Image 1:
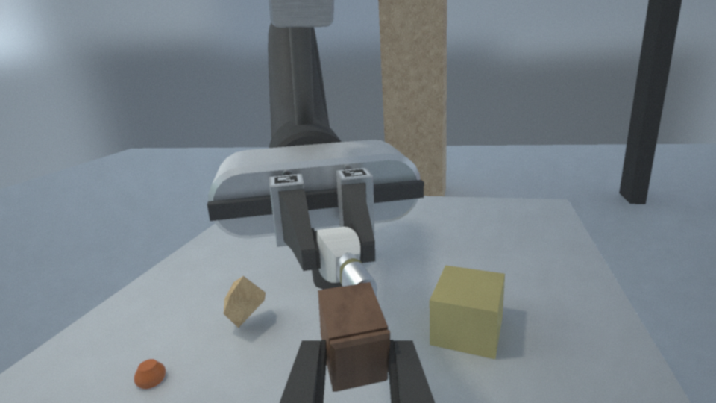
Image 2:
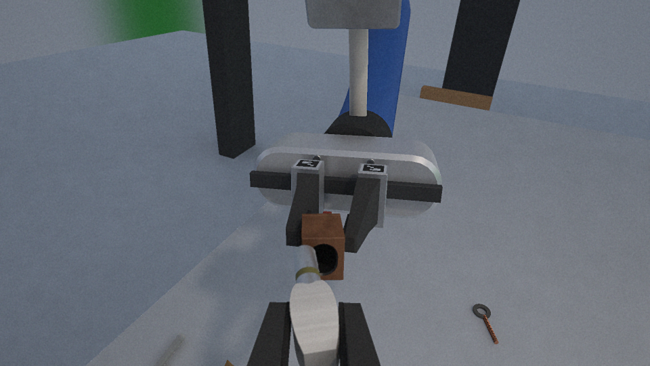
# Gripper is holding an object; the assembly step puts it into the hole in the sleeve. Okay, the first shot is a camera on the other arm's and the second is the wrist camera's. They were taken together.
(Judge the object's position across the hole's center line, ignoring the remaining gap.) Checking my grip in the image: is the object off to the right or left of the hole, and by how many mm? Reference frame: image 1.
Right, 8.4 mm
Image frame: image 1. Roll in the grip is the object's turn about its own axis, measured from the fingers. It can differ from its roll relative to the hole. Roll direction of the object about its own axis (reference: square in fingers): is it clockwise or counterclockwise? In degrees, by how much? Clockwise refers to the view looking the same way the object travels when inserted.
counterclockwise, 4 deg
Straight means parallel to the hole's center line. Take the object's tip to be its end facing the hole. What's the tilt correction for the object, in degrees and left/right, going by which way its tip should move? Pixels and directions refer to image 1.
8° left
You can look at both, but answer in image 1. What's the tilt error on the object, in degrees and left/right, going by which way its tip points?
8° right
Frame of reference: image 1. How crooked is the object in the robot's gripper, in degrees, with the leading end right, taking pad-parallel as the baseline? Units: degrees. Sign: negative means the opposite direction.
+8
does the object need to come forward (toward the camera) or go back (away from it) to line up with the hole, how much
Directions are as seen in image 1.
back, 1.2 mm
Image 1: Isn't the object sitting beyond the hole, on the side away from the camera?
No
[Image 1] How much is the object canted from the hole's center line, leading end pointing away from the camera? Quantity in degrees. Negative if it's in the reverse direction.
-8
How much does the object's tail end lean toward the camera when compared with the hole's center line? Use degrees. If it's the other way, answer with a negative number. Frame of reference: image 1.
-8
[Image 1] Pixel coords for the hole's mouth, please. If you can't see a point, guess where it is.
(344, 308)
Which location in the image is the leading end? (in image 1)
(365, 294)
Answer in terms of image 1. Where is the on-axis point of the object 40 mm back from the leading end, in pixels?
(333, 246)
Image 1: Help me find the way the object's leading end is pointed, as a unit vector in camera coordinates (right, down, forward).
[0.33, 0.31, -0.89]
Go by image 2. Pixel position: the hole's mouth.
(323, 260)
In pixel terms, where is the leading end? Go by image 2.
(304, 256)
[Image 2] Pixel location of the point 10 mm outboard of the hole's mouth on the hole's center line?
(324, 274)
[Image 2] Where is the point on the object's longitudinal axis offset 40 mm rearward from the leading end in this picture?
(317, 341)
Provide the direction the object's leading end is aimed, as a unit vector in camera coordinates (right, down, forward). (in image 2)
[-0.15, -0.50, 0.85]
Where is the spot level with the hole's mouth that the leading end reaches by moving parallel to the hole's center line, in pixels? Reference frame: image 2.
(304, 253)
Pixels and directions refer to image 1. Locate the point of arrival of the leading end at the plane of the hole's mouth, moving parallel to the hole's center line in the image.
(366, 297)
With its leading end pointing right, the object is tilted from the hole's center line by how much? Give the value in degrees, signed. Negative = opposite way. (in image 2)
-5
